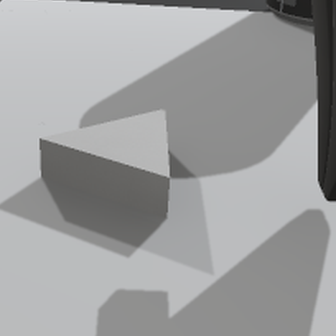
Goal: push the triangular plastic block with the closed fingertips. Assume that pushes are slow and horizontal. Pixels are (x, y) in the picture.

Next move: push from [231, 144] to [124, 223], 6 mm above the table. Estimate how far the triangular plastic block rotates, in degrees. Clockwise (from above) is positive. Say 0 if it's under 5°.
25
